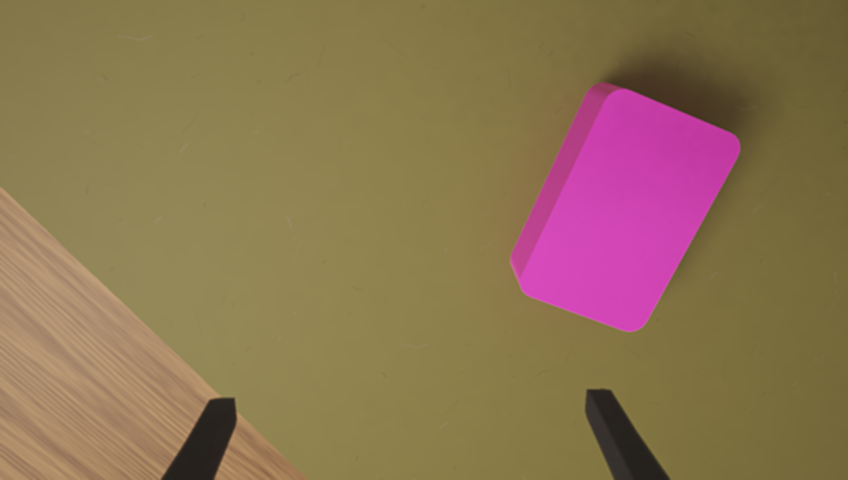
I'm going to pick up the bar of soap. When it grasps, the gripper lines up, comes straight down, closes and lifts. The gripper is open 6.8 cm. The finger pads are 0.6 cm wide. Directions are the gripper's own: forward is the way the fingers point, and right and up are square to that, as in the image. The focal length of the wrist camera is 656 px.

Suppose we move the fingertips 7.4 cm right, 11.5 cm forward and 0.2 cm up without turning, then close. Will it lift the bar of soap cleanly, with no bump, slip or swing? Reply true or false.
true

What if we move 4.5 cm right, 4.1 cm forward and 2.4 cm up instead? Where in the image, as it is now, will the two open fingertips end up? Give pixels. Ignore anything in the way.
[455, 221] and [734, 216]

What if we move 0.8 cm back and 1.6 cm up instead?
[215, 354] and [603, 345]

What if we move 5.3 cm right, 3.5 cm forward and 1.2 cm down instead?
[486, 365] and [753, 359]

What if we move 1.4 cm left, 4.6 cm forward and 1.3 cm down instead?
[230, 352] and [486, 347]

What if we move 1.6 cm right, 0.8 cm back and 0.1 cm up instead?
[313, 427] and [683, 418]

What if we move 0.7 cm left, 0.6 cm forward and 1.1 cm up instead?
[201, 345] and [546, 338]

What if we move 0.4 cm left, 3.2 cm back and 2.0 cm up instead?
[131, 415] and [625, 403]
